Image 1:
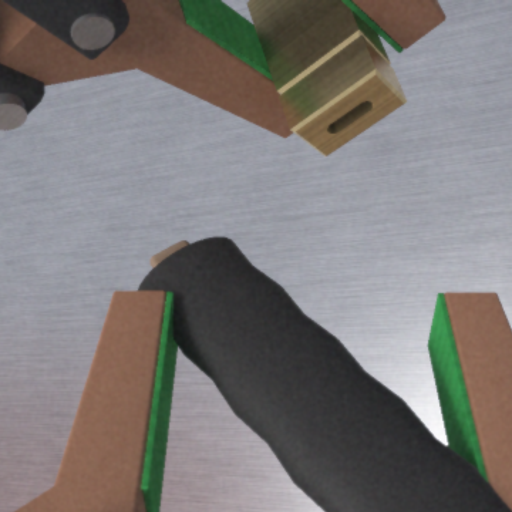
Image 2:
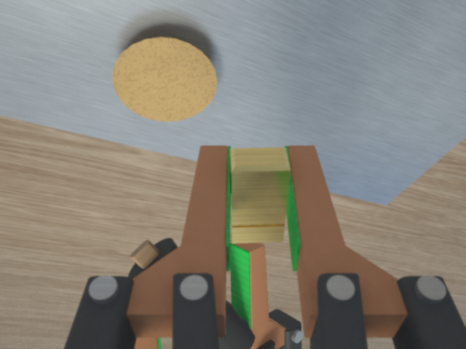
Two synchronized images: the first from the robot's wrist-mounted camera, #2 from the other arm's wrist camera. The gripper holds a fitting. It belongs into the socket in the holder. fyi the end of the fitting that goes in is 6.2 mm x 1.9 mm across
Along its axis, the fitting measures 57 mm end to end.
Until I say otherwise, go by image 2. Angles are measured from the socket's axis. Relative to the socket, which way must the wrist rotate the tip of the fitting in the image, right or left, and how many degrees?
Right, 26 degrees
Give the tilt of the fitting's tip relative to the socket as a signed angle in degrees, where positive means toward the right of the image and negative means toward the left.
-26°
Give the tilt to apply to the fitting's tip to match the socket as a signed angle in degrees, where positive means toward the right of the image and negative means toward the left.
+26°
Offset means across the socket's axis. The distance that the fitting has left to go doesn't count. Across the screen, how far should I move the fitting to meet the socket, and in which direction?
30 mm to the right
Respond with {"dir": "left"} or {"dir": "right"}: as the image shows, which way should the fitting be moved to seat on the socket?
{"dir": "right"}
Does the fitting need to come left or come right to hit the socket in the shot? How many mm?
Right, 30 mm
